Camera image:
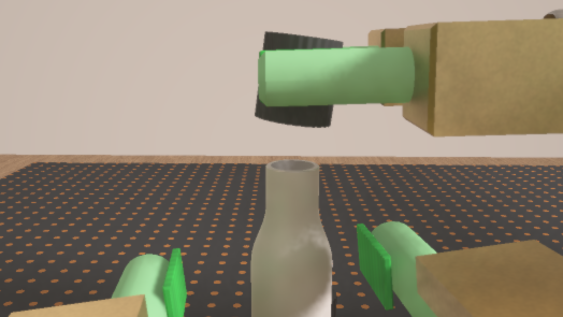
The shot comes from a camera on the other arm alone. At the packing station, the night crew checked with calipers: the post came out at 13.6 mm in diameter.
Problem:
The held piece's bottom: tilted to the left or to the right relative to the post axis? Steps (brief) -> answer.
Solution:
Bottom at (292, 120)
20 mm back along its center line: (303, 38)
If it were straight, that would be at (293, 38)
The difference has a component of 10.4 px to the right
At about 4.14 px/mm, that's 10.4 / 4.14 = 2.5 mm
Its rear end leans asin(2.5 / 20) = 7° that way, so its bottom points to the left
Answer: Left
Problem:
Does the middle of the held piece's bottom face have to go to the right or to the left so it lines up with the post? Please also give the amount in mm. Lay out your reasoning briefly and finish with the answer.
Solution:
Bottom at (292, 120), post at (292, 165)
Gap along the axis ≈ 11.5 mm
Pushed straight on, it lands at (291, 165)
Its miss has a component of 0.7 px to the left
Scale that way ≈ 3.94 px/mm
Offset = 0.7 / 3.94 = 0.2 mm
Answer: 0.2 mm right
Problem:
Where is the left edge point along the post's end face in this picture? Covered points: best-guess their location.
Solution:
(266, 164)
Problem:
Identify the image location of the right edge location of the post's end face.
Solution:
(319, 165)
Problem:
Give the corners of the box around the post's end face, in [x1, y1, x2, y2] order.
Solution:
[266, 159, 319, 171]
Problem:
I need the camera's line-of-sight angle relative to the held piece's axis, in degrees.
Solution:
82
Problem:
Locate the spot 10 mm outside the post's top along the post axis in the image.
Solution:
(293, 126)
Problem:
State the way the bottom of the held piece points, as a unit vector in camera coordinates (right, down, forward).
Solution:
[-0.13, 0.97, 0.20]
